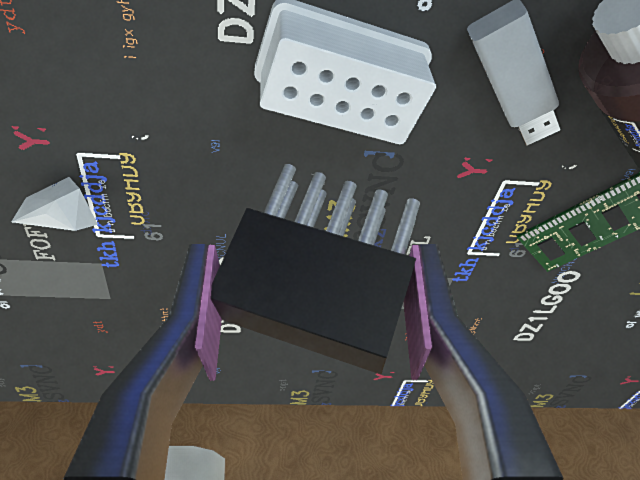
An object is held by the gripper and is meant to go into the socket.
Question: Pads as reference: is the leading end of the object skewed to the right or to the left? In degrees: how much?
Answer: 20° right

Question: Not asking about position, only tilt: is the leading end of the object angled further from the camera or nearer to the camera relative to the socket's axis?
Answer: nearer

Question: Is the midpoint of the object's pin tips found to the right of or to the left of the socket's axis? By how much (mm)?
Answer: 3.1 mm left

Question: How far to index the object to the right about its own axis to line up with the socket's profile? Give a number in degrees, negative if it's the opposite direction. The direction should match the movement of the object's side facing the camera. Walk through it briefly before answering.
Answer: Across its leading end, its midline runs from (286, 174) to (417, 211)
Matched to the socket, that would run from (287, 163) to (411, 221)
So it's rolled about 19° to the left
=> 19

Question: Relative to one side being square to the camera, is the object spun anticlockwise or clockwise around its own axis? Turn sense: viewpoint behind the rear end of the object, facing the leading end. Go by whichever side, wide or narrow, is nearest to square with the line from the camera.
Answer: anticlockwise

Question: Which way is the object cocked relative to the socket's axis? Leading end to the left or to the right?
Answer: right

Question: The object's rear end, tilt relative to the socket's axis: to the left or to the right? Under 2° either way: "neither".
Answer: left

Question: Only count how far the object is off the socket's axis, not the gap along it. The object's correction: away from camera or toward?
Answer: Toward the camera.

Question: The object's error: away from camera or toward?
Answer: Away from the camera.
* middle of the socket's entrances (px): (347, 96)
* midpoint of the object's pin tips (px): (350, 192)
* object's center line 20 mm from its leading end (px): (324, 261)
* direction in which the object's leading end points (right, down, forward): [0.34, -0.86, 0.39]
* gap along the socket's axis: 33.8 mm
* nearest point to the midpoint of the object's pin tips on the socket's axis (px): (360, 173)
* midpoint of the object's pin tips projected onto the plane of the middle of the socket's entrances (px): (339, 115)
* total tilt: 29°
